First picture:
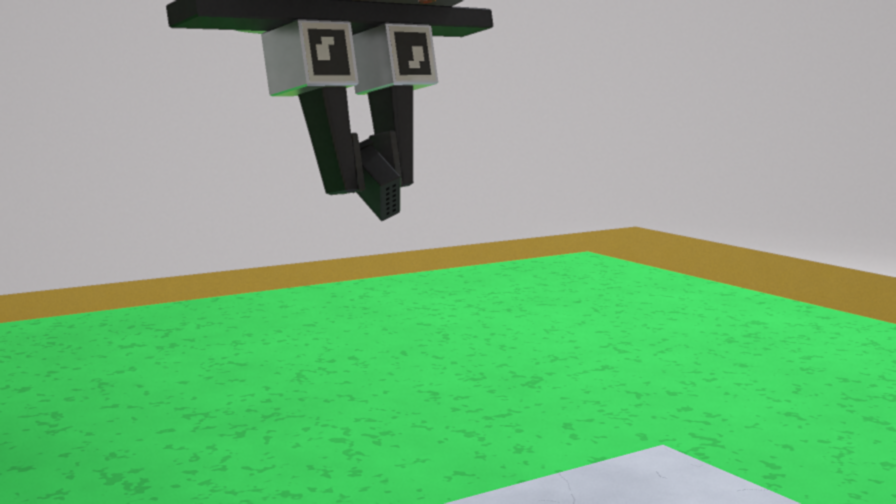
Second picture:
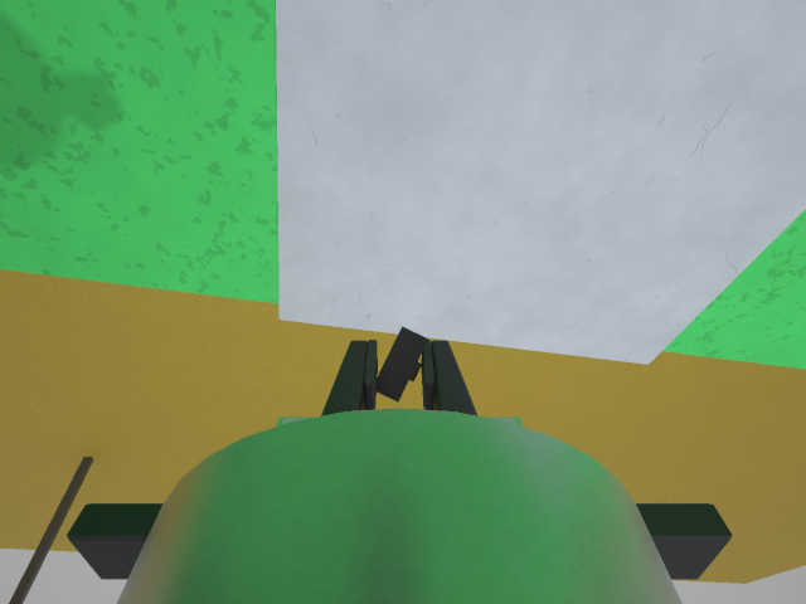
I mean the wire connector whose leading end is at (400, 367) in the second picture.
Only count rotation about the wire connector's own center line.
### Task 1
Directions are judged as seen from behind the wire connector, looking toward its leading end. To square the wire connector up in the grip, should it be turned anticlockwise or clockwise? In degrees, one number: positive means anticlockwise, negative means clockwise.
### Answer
25.8

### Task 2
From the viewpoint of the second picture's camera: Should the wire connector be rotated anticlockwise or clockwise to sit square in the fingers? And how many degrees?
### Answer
Anticlockwise, 25.8 degrees

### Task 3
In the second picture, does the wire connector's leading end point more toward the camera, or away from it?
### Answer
Away

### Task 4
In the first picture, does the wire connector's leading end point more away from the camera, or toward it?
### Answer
Toward

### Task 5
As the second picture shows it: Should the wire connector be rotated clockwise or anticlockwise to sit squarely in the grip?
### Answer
Anticlockwise
